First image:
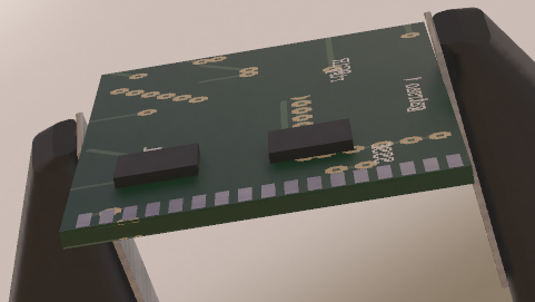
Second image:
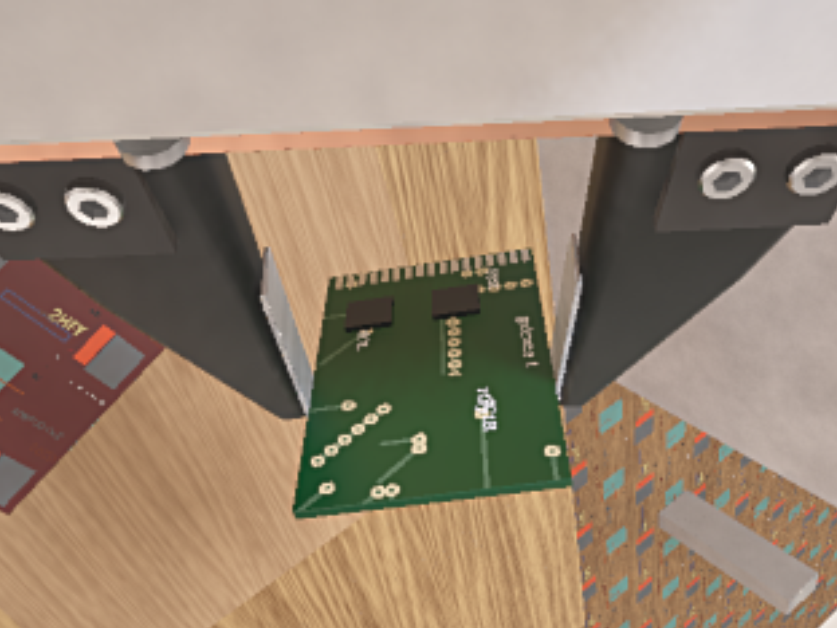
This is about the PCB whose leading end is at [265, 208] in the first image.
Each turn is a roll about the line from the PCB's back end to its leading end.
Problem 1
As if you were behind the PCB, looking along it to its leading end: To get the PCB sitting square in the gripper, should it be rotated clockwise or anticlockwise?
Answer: Clockwise

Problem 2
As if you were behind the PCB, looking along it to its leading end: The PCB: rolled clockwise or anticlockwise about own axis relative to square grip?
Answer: Anticlockwise

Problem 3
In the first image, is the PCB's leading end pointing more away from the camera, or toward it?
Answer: Toward

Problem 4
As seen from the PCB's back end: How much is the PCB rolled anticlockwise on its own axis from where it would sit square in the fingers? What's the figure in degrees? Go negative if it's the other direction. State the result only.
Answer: 7
